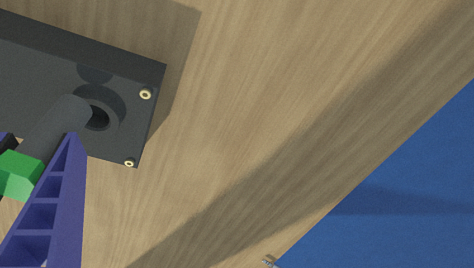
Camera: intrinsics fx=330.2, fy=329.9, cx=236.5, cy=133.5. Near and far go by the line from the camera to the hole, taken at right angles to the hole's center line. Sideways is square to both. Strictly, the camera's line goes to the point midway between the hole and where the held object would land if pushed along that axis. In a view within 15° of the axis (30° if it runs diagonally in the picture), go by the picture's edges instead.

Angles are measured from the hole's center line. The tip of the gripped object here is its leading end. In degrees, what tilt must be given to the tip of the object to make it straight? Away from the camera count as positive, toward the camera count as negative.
+4°
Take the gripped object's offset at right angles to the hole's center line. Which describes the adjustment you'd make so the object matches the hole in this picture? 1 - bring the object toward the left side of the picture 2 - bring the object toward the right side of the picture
2
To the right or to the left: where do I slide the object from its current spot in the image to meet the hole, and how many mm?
To the right, 9 mm
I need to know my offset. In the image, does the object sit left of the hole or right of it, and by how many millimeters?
Left of it, 9 mm
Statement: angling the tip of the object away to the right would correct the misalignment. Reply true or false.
false
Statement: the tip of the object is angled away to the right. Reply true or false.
true
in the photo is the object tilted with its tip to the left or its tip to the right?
right
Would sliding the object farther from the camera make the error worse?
No
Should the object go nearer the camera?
No
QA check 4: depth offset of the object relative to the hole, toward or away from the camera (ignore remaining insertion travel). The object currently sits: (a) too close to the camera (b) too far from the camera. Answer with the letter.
a
